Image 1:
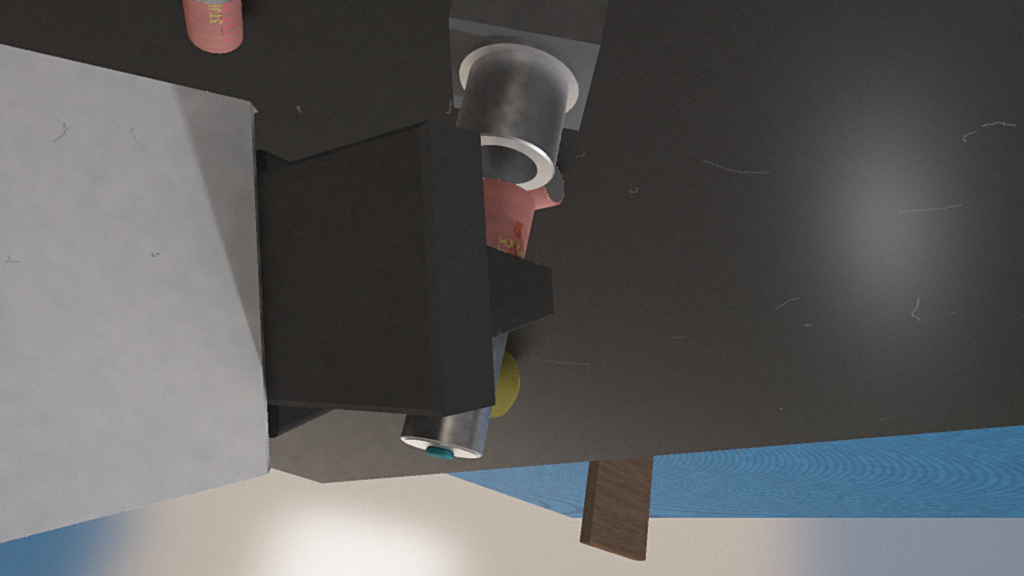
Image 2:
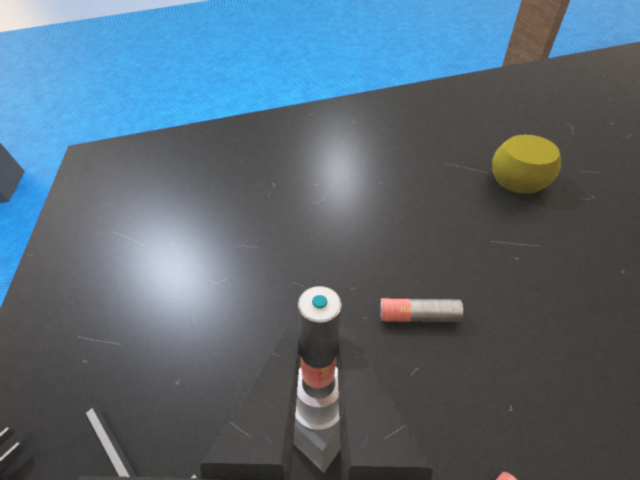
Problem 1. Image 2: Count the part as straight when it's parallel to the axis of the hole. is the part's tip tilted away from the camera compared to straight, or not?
yes
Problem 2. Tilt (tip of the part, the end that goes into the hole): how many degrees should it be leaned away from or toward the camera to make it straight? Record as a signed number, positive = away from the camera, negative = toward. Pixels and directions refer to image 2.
-1.6°
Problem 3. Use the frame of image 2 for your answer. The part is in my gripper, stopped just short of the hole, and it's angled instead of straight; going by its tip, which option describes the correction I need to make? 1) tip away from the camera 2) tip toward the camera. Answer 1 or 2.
2
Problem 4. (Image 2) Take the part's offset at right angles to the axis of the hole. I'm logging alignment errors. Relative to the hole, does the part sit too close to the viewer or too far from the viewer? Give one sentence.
It sits too far from the viewer.
